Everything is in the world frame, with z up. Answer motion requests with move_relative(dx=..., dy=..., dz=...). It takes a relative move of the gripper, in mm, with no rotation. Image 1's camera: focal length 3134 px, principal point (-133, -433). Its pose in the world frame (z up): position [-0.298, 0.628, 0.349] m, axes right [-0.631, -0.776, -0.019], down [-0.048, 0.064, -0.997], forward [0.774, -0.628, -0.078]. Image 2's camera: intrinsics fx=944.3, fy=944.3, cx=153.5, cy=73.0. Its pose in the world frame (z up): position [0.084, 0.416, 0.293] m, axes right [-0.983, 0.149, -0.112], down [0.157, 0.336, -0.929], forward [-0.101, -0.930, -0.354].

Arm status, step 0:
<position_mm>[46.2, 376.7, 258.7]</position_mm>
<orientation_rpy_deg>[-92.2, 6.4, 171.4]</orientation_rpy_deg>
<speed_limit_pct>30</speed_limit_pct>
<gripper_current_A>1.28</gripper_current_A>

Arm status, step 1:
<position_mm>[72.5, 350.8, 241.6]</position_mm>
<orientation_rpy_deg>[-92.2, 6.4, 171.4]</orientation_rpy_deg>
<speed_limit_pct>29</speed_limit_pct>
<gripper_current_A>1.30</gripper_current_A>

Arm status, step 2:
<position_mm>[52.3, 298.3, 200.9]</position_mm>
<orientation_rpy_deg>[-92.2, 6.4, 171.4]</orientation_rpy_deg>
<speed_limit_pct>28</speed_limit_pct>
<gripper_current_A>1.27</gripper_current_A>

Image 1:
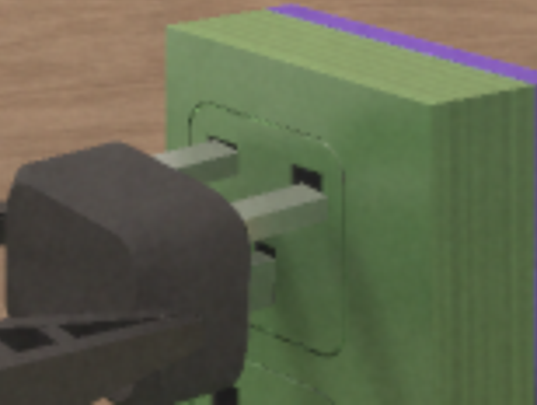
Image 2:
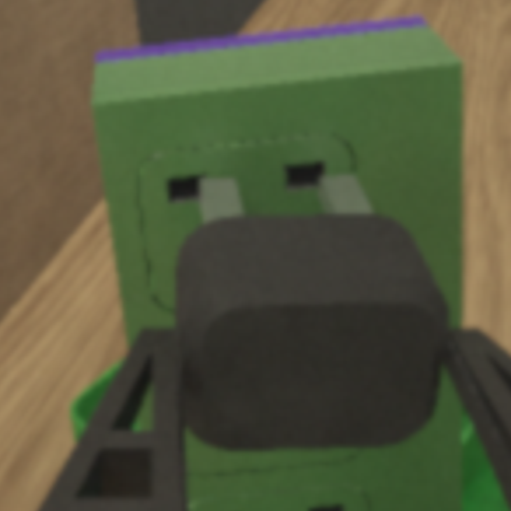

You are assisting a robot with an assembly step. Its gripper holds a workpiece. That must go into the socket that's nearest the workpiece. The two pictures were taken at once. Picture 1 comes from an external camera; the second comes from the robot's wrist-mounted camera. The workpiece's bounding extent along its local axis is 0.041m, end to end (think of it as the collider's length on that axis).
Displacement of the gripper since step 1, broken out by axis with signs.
[-20.2, -52.5, -40.7]
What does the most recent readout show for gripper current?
1.27 A
